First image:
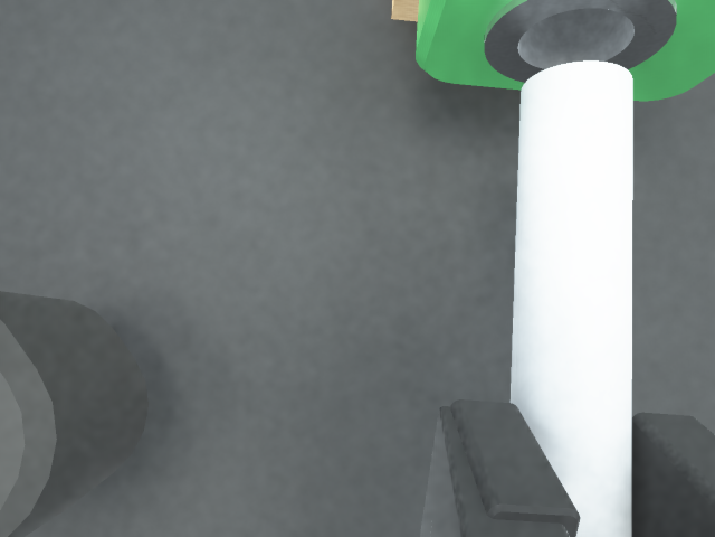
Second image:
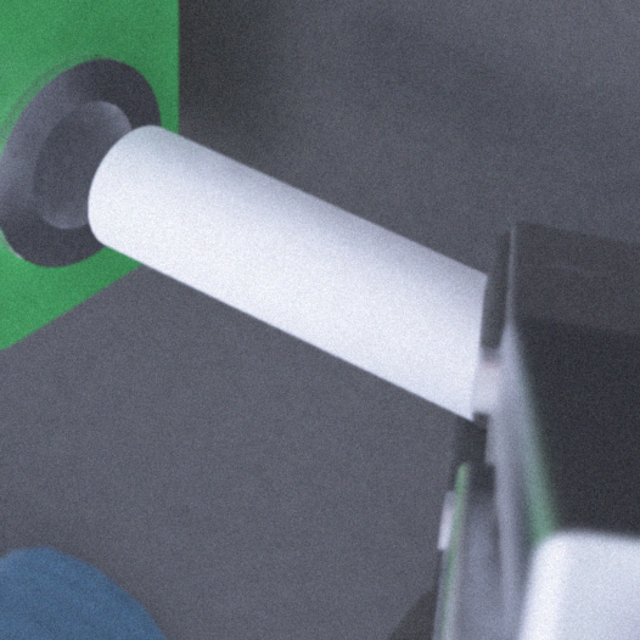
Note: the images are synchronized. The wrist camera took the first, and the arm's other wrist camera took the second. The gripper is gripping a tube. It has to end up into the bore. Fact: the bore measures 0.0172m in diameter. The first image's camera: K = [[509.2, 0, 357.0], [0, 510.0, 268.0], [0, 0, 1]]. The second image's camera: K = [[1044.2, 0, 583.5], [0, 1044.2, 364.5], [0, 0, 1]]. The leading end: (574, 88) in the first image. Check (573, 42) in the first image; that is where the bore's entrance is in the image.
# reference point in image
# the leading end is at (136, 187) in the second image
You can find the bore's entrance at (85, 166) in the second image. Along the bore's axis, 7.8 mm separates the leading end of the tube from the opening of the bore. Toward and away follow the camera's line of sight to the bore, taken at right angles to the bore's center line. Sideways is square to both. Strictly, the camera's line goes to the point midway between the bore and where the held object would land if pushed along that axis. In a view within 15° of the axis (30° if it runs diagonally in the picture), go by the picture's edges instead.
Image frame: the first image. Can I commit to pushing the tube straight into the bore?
Yes. It's lined up and straight, so push it straight in.

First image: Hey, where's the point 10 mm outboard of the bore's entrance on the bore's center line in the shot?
(572, 101)

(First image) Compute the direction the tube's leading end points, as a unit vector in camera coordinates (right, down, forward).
[0.07, -0.99, 0.13]

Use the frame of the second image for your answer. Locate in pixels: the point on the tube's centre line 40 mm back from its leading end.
(412, 316)

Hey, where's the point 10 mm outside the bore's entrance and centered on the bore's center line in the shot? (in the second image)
(150, 196)

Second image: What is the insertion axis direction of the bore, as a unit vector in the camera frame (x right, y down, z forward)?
[-0.90, -0.41, 0.16]

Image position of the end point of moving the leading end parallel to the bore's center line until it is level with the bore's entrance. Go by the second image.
(86, 163)

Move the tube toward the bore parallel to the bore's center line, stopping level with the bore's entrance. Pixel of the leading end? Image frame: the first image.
(575, 43)

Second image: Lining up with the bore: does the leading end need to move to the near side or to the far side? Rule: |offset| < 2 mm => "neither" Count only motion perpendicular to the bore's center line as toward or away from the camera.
neither

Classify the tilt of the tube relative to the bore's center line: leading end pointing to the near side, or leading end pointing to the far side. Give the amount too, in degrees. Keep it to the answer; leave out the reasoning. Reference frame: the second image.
0 degrees

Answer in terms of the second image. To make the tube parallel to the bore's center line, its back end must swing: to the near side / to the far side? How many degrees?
0 degrees
